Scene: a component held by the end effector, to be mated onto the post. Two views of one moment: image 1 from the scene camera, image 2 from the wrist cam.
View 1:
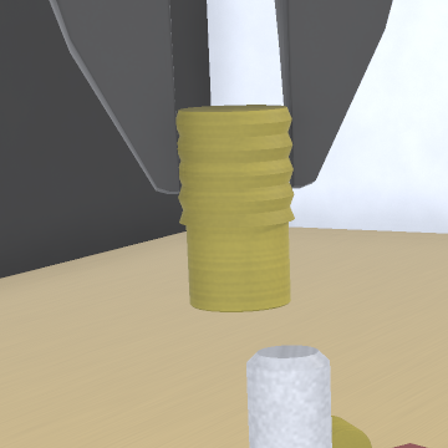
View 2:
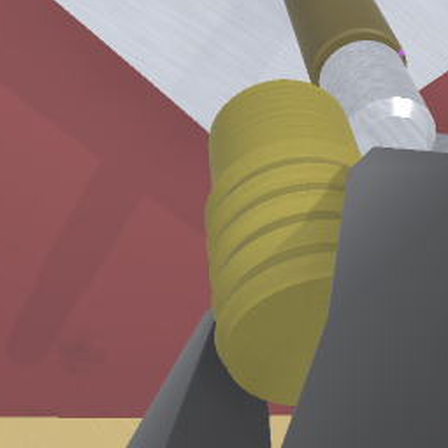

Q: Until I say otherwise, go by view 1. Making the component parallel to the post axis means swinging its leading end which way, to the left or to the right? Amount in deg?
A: 0 deg
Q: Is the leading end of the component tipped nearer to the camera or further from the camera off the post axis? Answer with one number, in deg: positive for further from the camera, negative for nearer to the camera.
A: 0
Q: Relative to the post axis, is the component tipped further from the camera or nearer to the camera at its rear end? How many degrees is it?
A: 0 deg
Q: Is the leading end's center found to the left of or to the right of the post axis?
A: left
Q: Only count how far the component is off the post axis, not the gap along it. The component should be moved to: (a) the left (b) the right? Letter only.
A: b
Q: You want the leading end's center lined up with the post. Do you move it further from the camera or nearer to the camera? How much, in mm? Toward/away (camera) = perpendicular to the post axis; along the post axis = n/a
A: nearer, 17 mm
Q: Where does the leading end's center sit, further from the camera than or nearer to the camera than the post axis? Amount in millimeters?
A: further, 17 mm
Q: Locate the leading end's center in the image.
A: (240, 303)
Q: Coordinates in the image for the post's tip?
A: (287, 351)
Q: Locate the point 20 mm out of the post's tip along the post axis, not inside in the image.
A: (284, 241)
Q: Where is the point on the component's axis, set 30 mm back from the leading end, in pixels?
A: (234, 142)
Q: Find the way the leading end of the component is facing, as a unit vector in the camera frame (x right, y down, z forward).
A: [0.03, 0.96, 0.27]
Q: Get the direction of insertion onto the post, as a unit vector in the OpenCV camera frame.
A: [0.03, 0.96, 0.27]
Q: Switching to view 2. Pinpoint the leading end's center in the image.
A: (279, 139)
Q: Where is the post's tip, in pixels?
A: (391, 147)
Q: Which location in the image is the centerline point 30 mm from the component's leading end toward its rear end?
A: (315, 301)
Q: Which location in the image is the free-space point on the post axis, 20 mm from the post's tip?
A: (428, 234)
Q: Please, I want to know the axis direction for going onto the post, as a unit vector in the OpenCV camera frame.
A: [-0.16, -0.73, 0.67]
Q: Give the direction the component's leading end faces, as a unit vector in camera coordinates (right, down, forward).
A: [-0.16, -0.73, 0.67]
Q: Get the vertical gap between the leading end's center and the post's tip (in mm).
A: 6 mm
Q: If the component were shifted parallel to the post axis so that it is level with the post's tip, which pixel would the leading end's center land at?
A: (274, 116)
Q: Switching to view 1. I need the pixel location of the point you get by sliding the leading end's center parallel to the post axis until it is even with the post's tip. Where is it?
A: (241, 334)
